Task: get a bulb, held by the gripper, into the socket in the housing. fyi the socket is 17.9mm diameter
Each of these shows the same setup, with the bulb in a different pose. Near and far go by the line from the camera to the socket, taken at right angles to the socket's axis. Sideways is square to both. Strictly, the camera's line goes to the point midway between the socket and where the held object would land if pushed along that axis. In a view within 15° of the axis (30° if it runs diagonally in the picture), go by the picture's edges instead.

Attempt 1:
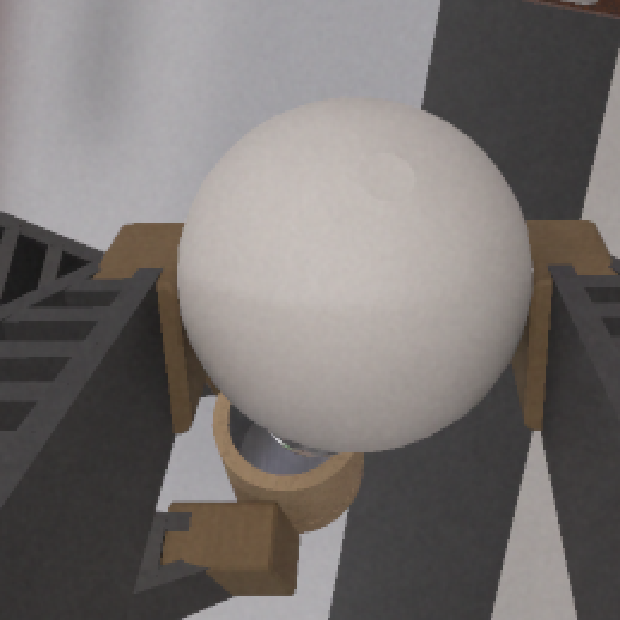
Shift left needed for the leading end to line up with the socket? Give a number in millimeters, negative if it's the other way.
4
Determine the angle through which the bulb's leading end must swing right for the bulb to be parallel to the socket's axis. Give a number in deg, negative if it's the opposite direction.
8
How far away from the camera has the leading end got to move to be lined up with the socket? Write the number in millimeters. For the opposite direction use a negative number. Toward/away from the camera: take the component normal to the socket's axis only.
1

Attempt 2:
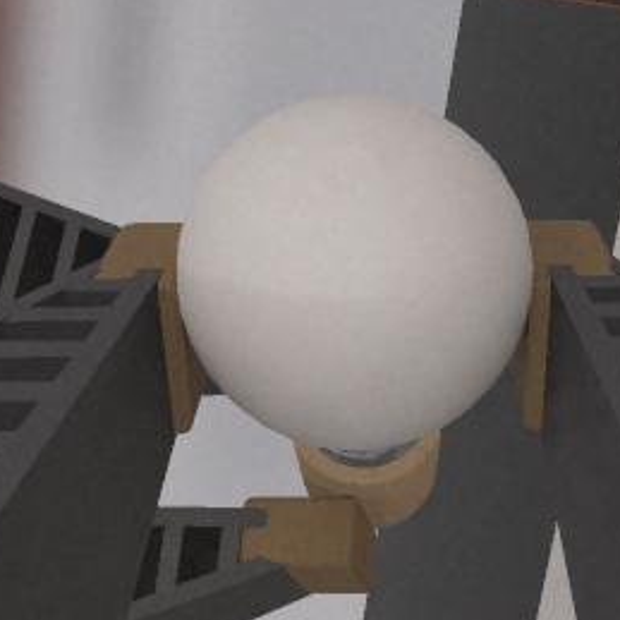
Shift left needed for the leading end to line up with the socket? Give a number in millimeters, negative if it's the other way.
0
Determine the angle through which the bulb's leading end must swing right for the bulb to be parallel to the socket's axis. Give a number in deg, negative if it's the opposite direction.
0
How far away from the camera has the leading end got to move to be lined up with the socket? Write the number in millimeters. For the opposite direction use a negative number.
0

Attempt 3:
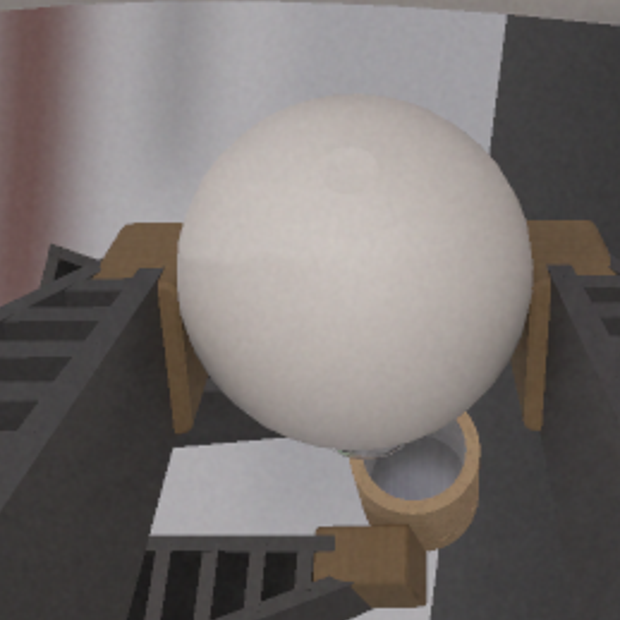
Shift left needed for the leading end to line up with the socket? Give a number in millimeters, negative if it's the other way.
-6
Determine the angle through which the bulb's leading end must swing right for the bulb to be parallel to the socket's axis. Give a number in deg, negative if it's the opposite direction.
3
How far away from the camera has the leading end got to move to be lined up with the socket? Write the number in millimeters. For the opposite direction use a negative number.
3

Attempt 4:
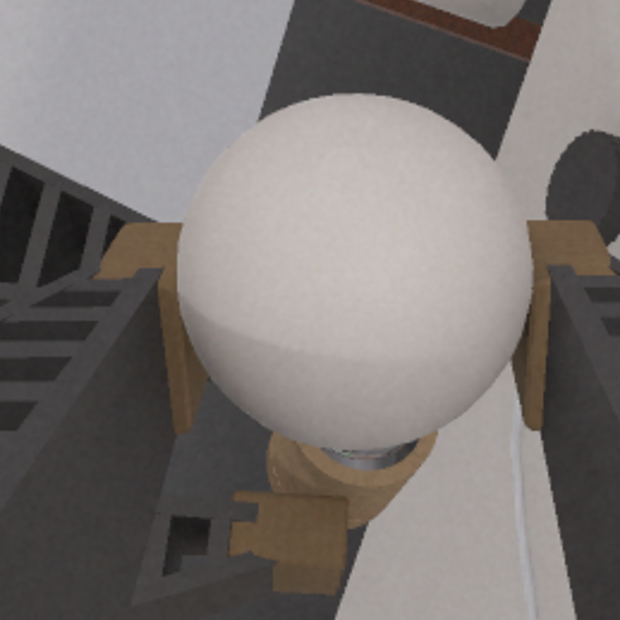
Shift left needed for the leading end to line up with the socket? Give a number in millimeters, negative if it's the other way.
0
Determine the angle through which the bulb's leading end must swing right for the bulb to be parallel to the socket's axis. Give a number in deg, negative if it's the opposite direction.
-12
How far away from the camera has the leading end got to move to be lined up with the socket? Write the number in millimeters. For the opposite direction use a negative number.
0

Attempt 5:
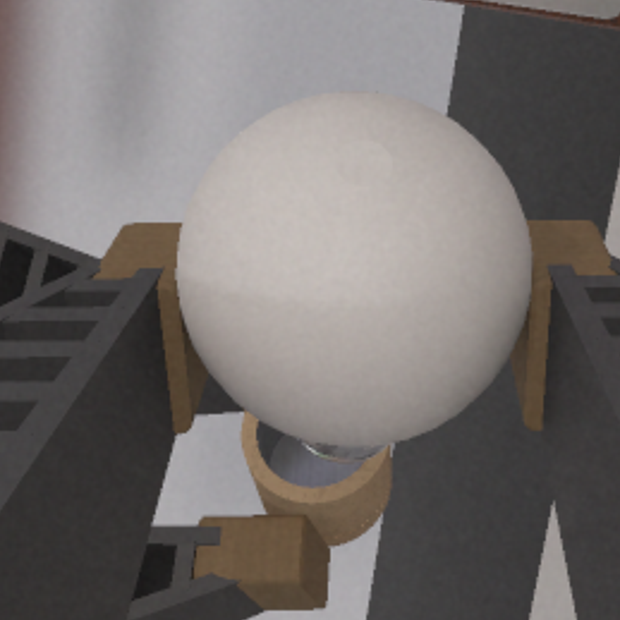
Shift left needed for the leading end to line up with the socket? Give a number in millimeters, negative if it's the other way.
5
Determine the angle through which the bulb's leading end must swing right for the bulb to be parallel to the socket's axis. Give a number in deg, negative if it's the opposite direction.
4
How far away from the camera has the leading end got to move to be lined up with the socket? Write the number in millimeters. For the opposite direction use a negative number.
1

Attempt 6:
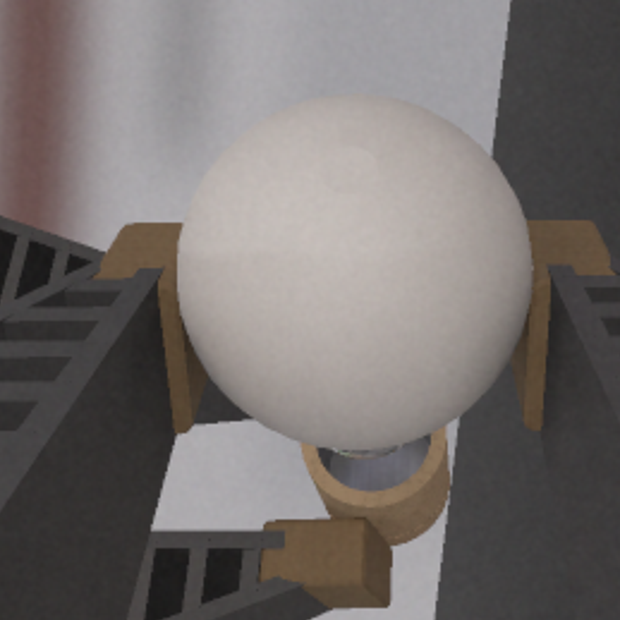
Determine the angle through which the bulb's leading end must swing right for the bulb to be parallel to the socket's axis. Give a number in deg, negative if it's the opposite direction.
4
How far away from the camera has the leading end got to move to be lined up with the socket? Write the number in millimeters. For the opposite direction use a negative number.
0

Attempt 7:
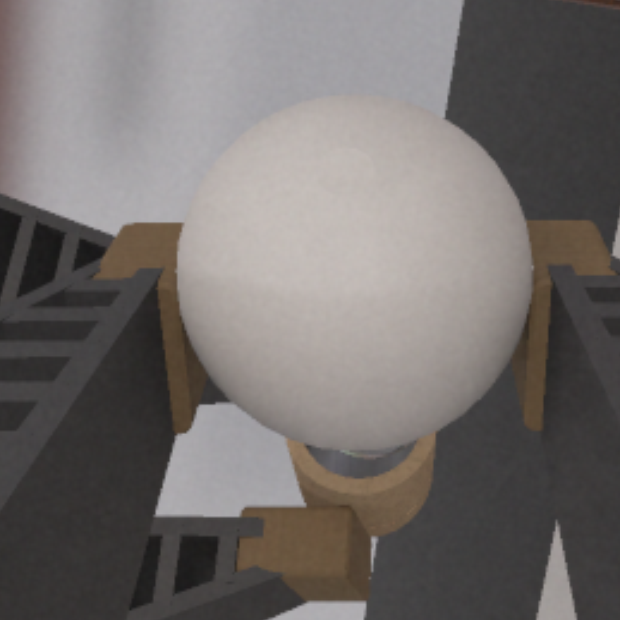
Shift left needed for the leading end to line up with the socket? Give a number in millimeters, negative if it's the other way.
2
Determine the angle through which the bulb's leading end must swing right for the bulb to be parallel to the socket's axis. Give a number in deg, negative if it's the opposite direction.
-1
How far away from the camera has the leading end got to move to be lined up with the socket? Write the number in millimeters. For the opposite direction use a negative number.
-1

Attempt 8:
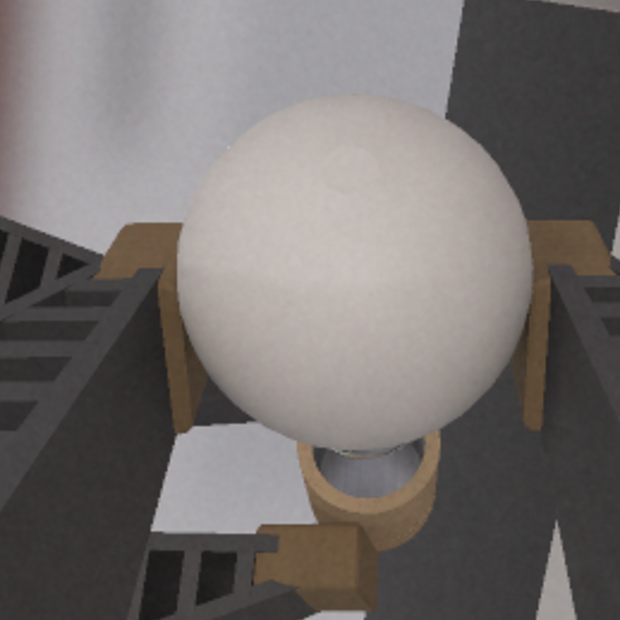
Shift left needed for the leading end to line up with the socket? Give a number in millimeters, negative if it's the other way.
0
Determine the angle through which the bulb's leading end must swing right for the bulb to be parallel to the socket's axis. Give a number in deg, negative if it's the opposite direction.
0
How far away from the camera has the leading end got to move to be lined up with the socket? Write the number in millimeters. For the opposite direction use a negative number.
0
